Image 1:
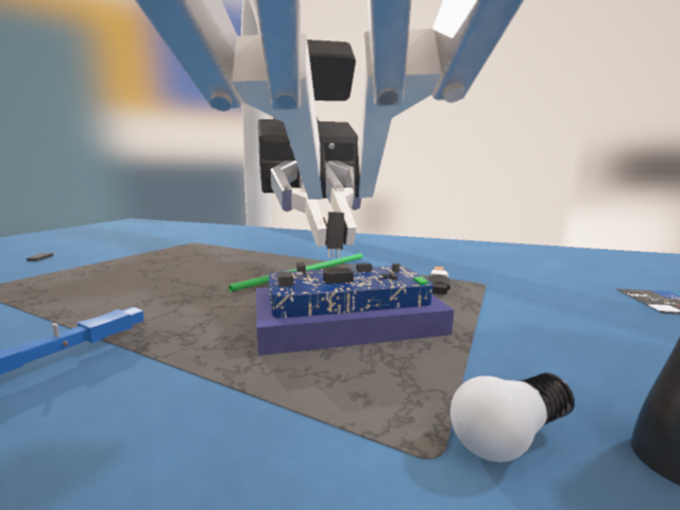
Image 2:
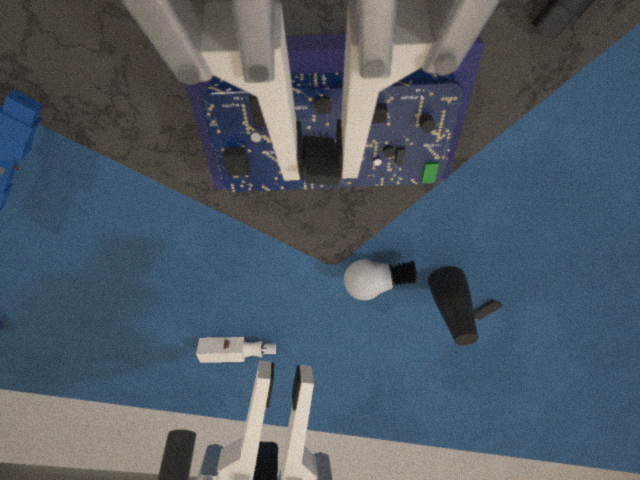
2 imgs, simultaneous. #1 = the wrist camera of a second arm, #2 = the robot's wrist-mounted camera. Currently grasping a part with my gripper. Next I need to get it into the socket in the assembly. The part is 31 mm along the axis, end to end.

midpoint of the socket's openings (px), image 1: (338, 270)
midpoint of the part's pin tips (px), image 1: (334, 257)
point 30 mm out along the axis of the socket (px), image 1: (338, 223)
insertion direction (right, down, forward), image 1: [-0.01, 0.97, 0.24]
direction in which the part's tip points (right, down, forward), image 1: [-0.05, 0.98, 0.20]
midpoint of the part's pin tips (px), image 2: (316, 132)
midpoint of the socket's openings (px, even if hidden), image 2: (314, 163)
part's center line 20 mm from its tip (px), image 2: (320, 161)
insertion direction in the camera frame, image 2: [-0.03, -0.73, 0.69]
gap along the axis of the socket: 0.39 cm
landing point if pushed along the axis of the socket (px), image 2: (316, 126)
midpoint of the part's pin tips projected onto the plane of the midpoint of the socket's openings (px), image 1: (334, 263)
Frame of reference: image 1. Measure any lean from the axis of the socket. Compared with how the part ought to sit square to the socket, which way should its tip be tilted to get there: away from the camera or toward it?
Away from the camera
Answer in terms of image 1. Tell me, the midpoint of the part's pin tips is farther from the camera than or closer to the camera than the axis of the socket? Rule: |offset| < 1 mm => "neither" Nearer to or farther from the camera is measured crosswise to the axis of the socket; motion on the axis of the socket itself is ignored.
farther
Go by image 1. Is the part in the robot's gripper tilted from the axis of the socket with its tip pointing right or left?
left
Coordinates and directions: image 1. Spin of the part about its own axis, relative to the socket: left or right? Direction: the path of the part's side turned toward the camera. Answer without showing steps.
left
